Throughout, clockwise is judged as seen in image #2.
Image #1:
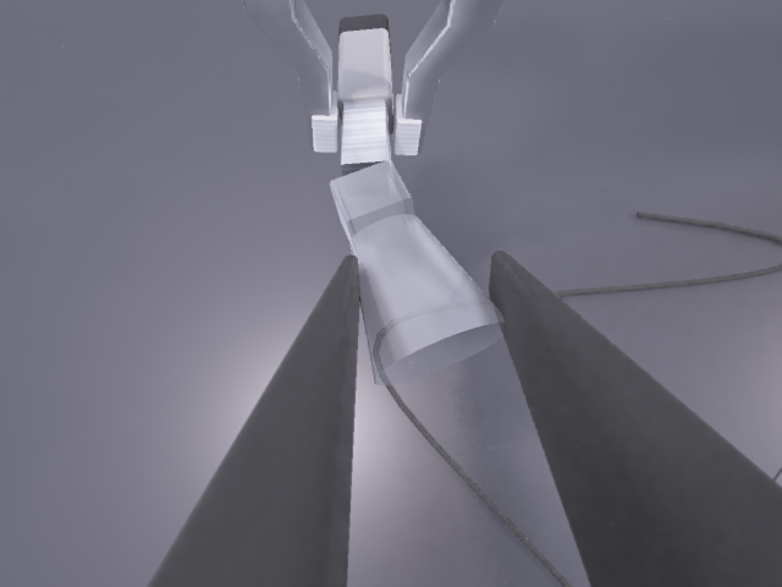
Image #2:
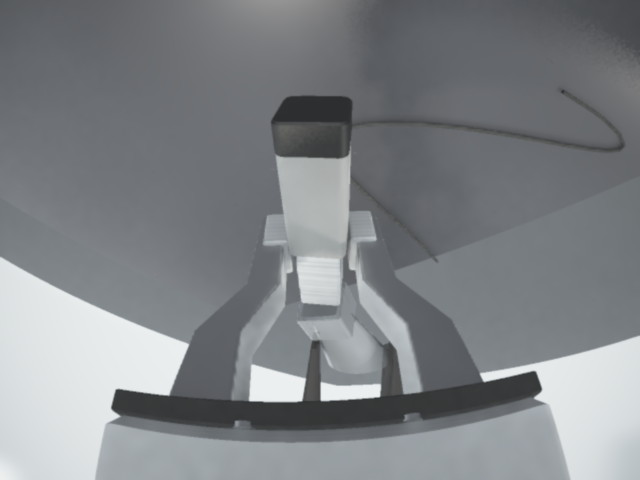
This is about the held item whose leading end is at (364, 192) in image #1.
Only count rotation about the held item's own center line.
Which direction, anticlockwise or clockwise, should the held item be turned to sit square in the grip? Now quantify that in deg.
Anticlockwise, 6°

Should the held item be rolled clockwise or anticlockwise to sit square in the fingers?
Anticlockwise
